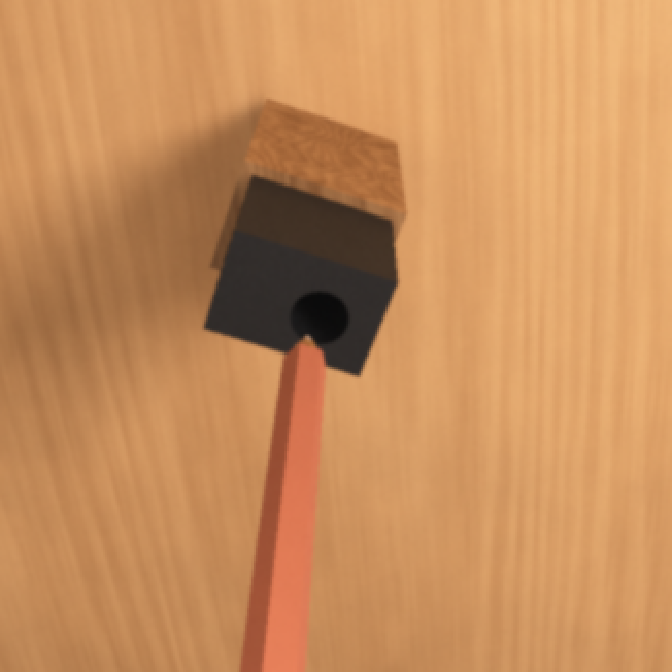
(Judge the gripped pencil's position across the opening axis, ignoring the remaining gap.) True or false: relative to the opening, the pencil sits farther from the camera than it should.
False

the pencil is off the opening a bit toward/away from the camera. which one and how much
toward, 32 mm
